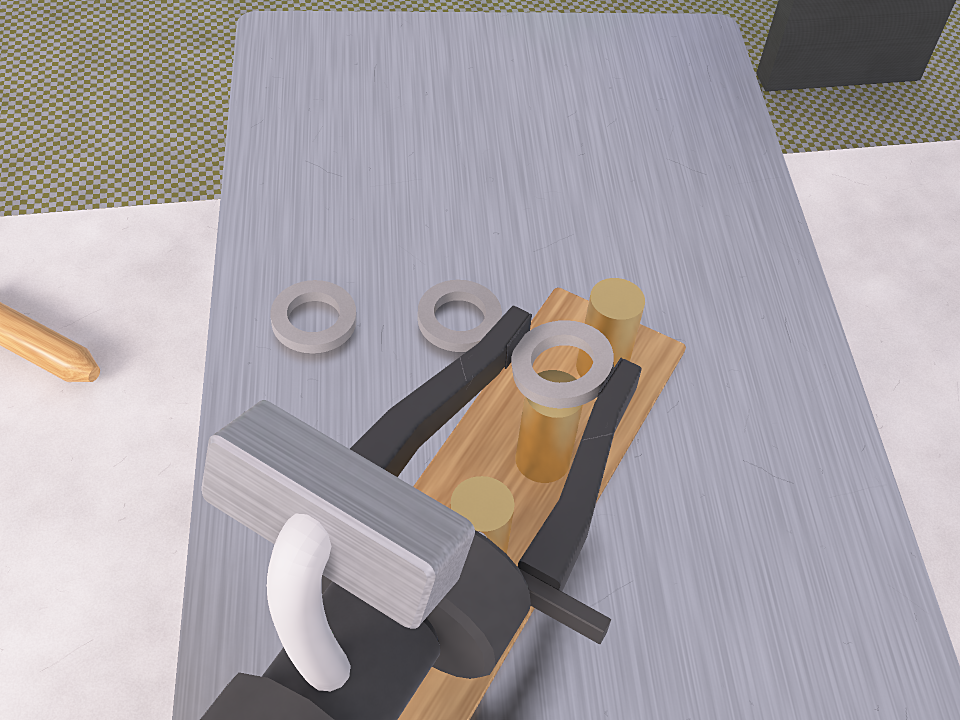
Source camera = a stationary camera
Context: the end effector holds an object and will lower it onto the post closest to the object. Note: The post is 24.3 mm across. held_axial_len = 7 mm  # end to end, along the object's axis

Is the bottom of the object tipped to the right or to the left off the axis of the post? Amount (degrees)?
Right, 9.9°
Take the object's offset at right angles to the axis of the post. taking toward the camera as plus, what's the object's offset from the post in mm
-3.8 mm
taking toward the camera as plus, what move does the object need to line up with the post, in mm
+3.8 mm
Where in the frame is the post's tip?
(555, 393)
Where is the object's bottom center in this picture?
(563, 368)
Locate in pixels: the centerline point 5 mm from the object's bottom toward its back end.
(562, 360)
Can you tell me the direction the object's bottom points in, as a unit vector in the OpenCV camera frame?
[0.11, 0.65, 0.76]
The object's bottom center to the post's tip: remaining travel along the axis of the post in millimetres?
12.1 mm
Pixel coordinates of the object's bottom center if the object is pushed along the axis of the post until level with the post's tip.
(559, 386)
